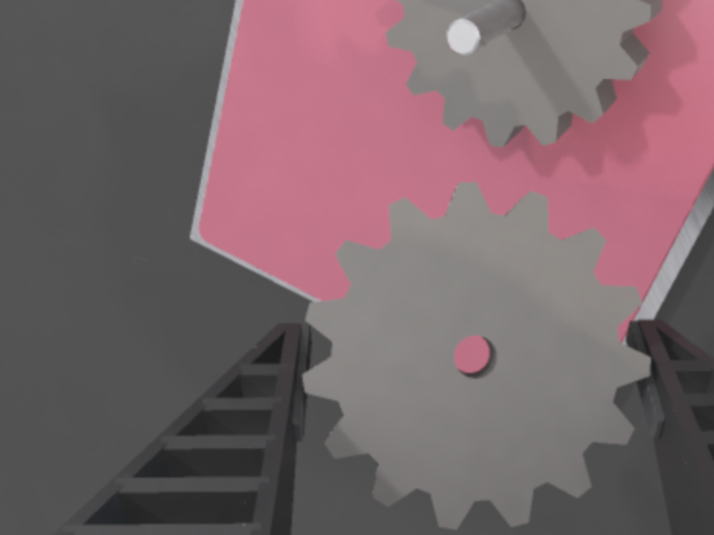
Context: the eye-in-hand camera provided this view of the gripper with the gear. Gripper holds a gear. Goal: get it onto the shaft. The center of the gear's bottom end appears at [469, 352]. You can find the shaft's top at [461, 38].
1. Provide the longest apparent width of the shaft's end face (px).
31

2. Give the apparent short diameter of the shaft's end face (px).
28

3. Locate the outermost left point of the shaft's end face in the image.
[447, 36]

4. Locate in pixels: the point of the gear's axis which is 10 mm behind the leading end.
[474, 356]

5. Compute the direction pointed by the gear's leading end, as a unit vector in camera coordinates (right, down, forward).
[0.01, -0.03, 1.00]

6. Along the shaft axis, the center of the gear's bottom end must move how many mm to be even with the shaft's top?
23.3 mm

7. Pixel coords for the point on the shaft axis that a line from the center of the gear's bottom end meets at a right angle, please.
[405, 68]

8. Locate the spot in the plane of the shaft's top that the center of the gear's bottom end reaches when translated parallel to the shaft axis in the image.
[513, 293]

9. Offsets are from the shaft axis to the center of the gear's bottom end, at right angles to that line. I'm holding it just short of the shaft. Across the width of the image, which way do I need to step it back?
To the left.

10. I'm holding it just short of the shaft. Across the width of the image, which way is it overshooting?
To the right.

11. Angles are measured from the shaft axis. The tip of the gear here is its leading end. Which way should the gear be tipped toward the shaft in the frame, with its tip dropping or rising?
rising

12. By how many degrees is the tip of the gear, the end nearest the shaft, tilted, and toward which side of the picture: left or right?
20.5° to the left

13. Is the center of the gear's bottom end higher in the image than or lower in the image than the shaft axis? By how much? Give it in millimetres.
42.5 mm lower

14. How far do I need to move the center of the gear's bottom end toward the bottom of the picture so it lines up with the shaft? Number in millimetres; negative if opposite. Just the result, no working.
-42.5

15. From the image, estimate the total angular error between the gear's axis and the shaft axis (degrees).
34.3
